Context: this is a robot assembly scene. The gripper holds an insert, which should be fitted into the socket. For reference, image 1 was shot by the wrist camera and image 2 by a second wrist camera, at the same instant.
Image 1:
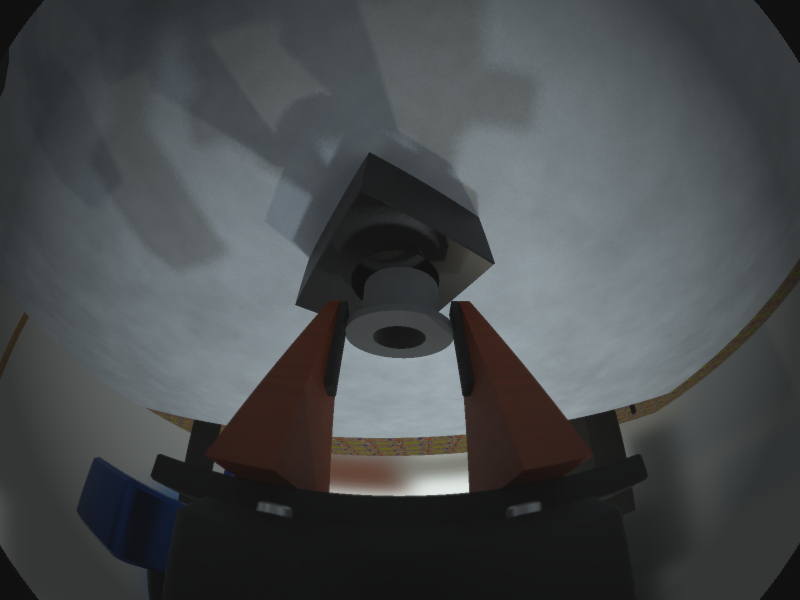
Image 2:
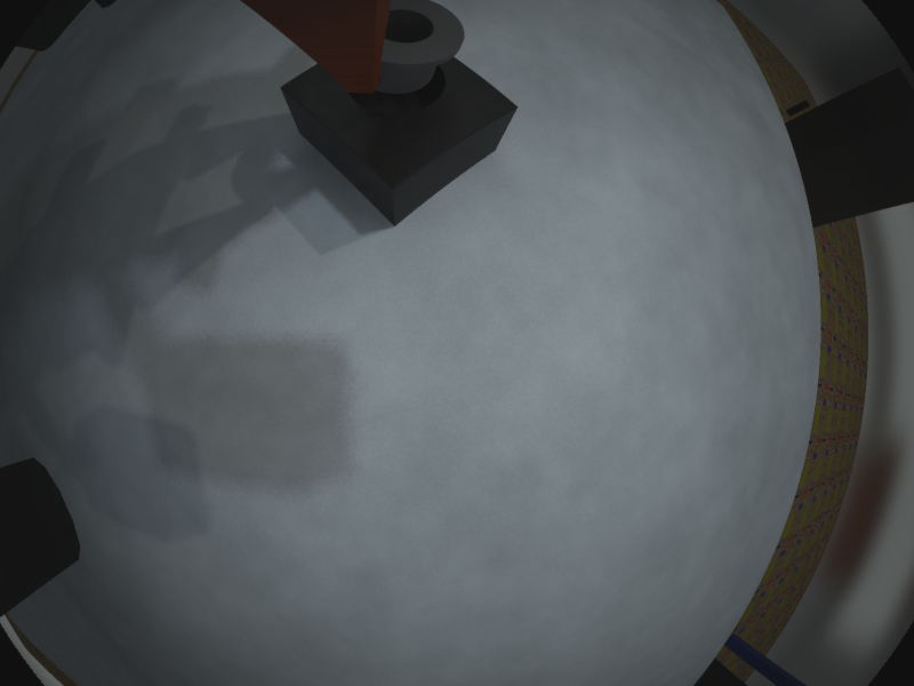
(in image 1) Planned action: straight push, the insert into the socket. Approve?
Not yet. Swing the insert's rear end 7° toward the camera, pivoting on its leading end. Then slide it straight in.
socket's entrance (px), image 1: (395, 284)
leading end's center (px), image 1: (401, 290)
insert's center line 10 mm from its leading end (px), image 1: (400, 318)
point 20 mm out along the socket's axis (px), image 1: (394, 337)
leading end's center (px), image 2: (394, 65)
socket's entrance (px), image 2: (396, 79)
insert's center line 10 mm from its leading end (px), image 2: (399, 42)
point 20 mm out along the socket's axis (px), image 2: (398, 26)
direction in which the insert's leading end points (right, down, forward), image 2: [-0.27, -0.06, 0.96]
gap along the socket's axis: 0.37 cm
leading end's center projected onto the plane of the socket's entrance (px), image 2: (394, 74)
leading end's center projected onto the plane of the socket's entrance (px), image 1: (401, 281)

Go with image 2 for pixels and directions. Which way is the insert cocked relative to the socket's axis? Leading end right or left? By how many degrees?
left, 6°

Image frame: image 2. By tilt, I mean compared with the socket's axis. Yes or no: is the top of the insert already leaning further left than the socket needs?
no

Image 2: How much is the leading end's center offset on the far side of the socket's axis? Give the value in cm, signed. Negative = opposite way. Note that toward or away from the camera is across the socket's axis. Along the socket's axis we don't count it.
0.21
